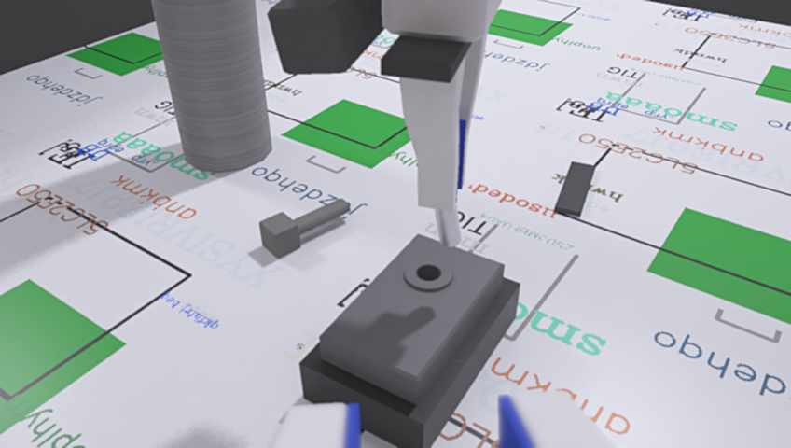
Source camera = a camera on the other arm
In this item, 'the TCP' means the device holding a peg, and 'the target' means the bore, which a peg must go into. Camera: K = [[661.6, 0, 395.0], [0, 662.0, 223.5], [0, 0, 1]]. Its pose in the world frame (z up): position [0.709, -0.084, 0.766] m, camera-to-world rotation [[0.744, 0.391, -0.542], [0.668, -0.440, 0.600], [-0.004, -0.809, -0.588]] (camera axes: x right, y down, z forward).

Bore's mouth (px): (428, 272)
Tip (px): (450, 242)
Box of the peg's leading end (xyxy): [442, 237, 459, 247]
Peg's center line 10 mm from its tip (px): (448, 224)
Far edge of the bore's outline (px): (429, 264)
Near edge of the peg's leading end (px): (450, 247)
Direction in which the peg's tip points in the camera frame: [0.17, 0.82, 0.55]
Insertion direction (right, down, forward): [0.00, 0.81, 0.59]
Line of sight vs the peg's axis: 54.5°
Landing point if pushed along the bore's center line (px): (448, 287)
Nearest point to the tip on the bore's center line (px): (430, 228)
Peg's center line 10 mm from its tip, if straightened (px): (451, 224)

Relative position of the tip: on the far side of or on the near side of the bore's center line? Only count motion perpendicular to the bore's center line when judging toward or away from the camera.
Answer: Near side

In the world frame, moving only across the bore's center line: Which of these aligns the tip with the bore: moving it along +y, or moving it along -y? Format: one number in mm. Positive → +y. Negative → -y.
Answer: 2.2

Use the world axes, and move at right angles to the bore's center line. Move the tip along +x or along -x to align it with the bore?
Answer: -x

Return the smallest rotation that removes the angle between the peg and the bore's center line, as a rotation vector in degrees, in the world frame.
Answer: [-5, 9, 0]

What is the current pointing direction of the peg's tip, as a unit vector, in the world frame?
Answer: [0.15, 0.08, -0.98]

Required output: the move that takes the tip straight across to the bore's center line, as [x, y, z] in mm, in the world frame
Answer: [-14.0, 2.2, 0.0]

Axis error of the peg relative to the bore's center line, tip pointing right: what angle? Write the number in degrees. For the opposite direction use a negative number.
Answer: 9.9

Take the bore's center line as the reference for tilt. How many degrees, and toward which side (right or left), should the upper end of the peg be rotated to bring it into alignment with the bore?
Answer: 9.9° to the right

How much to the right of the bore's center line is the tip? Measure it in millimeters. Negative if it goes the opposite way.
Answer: 9.9

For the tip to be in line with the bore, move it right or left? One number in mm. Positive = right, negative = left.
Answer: -9.9
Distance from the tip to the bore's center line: 14.2 mm
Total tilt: 10.1°
